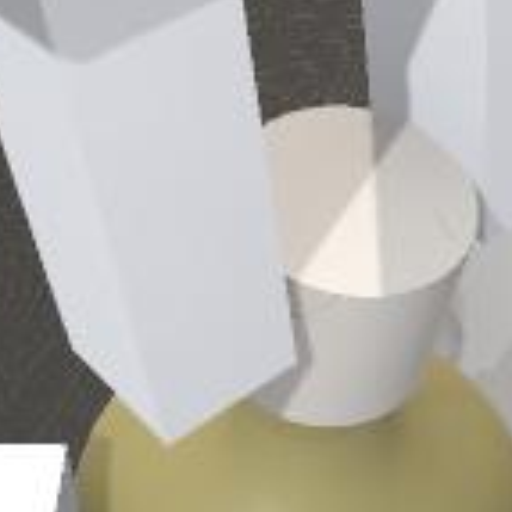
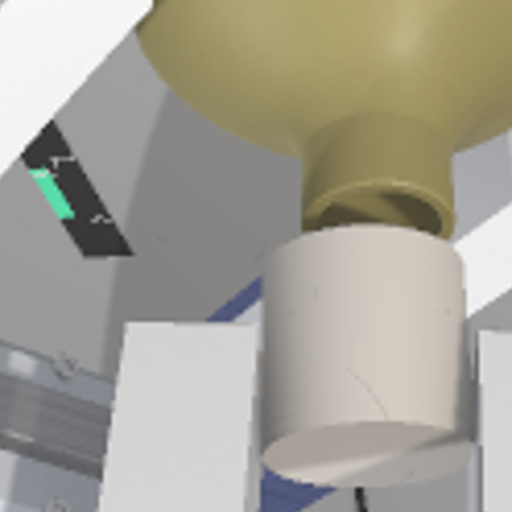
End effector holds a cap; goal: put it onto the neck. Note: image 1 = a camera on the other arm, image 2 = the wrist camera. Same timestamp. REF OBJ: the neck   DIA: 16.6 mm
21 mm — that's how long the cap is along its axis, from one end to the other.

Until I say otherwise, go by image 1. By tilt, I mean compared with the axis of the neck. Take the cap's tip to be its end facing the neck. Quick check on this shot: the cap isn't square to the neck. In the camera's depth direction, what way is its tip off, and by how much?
Away from the camera, 5°

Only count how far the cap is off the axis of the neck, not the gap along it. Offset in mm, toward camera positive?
3.6 mm

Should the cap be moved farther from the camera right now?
Yes

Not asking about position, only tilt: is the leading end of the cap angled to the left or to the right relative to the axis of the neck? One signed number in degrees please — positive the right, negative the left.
-5

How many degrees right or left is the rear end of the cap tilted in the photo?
5° right.

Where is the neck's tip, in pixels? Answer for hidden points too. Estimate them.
(314, 326)

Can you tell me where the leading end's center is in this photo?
(322, 334)

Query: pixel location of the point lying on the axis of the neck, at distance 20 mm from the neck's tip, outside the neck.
(323, 186)

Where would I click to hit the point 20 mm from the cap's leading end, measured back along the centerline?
(351, 203)

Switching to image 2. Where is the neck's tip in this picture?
(378, 227)

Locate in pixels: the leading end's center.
(362, 269)

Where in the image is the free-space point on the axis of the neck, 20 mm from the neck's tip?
(384, 393)

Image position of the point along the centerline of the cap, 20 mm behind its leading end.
(368, 445)

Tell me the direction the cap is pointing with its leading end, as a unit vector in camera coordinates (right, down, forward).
[-0.05, -0.94, 0.33]

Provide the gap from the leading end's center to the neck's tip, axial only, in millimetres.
3.2 mm

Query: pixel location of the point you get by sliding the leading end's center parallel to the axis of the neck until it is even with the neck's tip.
(362, 244)

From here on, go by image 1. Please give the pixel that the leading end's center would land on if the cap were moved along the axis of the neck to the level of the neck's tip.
(321, 354)

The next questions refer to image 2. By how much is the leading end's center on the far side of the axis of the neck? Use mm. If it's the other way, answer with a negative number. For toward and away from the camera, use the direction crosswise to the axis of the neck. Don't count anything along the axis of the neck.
3.3

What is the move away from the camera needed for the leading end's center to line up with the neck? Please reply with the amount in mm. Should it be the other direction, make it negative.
-3.3
